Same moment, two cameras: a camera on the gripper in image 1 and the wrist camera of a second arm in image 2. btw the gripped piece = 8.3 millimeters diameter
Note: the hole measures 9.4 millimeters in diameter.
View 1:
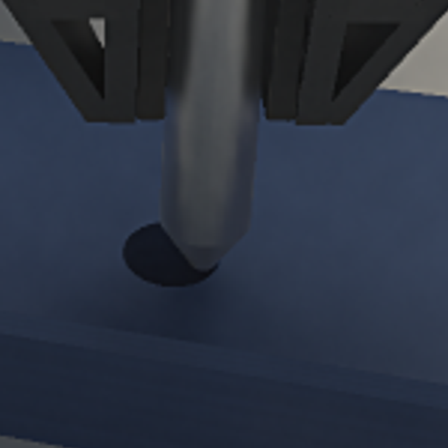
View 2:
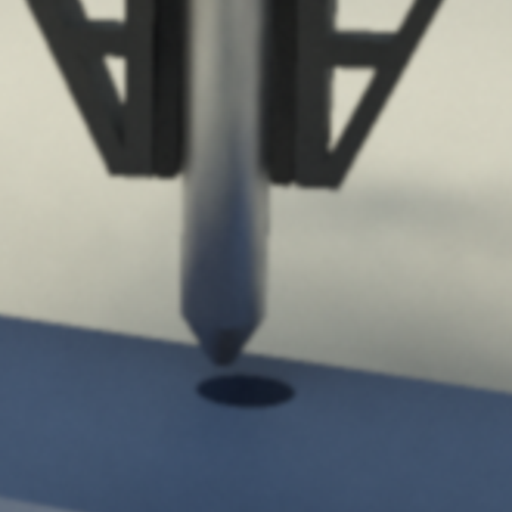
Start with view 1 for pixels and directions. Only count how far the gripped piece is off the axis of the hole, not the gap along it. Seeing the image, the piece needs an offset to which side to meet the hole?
The left
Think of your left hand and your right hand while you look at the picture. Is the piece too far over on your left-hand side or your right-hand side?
It's too far over on the right-hand side.
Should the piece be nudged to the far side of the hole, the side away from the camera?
Yes
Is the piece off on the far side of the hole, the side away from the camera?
No
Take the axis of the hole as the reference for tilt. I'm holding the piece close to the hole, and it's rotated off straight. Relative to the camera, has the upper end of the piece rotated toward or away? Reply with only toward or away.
away
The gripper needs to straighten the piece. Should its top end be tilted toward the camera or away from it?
toward
